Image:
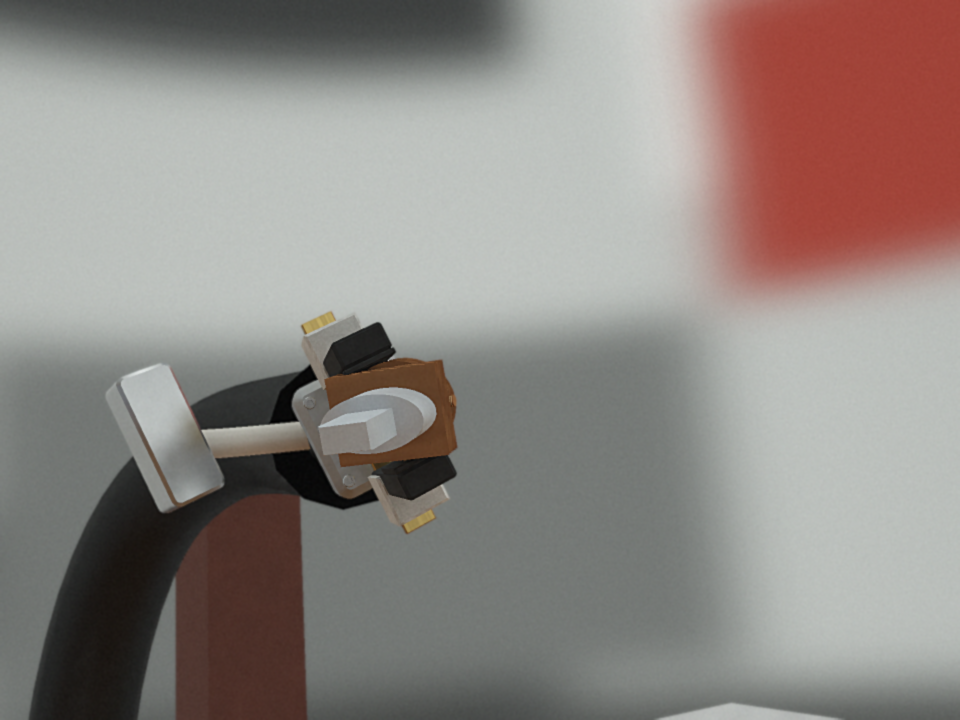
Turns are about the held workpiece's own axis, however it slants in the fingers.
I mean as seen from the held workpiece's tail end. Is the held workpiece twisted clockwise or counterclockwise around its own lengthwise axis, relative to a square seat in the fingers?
counterclockwise
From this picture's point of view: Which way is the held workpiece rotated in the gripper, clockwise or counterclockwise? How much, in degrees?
18° clockwise
